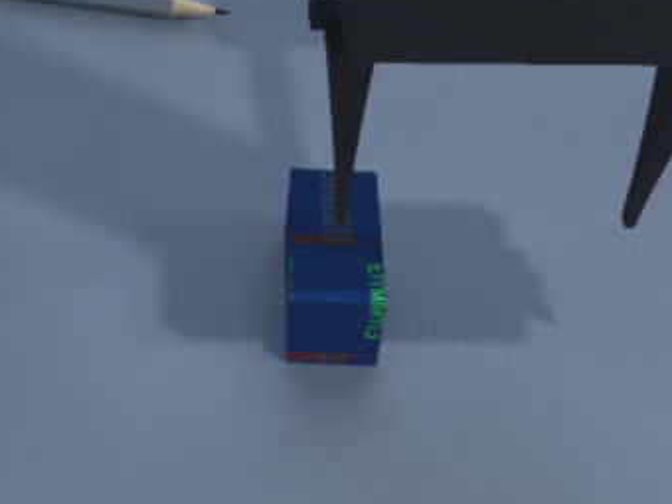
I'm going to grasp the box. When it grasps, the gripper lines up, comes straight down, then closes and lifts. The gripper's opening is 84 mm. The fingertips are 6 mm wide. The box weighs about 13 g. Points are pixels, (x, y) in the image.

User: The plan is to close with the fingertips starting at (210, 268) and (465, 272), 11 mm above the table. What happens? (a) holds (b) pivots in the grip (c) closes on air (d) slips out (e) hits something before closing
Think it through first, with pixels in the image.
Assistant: Way in: clear.
The fingers overlap it by 18 mm from their tips.
Width at the pads: 28 mm
Once gripped, the pads press on it head-on.
Weight: about 13 g
Center of mass: (332, 264), 1 mm horizontally from the middle of where it's gripped
The pads can hold that.
Answer: a
